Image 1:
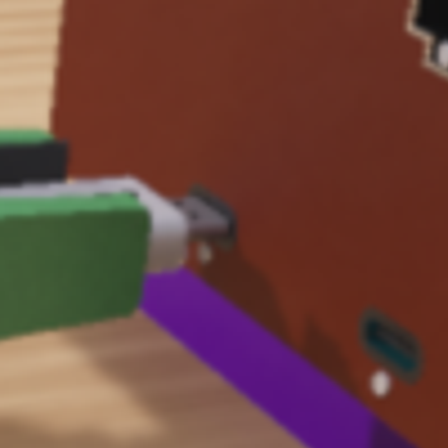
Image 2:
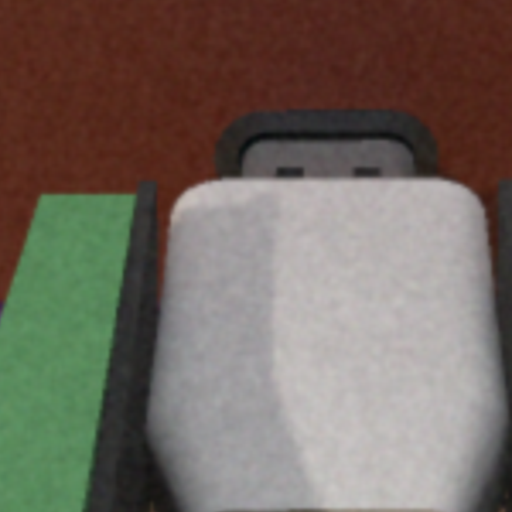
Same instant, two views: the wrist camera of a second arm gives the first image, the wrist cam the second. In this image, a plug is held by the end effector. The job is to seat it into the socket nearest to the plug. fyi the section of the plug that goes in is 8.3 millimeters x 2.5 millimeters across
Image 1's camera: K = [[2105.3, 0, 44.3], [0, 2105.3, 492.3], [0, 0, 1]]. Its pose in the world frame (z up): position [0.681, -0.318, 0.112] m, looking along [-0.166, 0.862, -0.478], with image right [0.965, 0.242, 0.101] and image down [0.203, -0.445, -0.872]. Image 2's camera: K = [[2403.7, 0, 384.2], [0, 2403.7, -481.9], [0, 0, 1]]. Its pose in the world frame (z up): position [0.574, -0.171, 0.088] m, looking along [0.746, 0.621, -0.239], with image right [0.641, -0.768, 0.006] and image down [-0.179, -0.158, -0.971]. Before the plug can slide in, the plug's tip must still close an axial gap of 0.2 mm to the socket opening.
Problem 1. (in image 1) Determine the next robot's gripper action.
It's lined up and straight, so guide it straight in.
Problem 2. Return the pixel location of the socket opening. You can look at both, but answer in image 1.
(211, 216)
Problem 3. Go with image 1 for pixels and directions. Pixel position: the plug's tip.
(210, 218)
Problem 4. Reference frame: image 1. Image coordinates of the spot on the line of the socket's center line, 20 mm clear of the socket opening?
(50, 232)
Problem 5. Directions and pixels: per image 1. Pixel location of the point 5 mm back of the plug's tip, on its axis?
(171, 221)
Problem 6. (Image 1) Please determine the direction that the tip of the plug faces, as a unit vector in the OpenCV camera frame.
[0.89, -0.14, 0.44]
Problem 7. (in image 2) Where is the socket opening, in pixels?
(326, 158)
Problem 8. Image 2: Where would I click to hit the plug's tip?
(328, 161)
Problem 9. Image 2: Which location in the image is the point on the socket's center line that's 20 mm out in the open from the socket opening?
(325, 402)
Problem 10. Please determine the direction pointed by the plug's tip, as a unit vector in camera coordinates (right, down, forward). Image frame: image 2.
[-0.02, -0.24, 0.97]
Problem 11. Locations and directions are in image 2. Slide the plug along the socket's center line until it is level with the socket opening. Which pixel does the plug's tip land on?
(328, 160)
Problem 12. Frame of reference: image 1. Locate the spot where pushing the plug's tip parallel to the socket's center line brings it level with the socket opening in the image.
(211, 217)
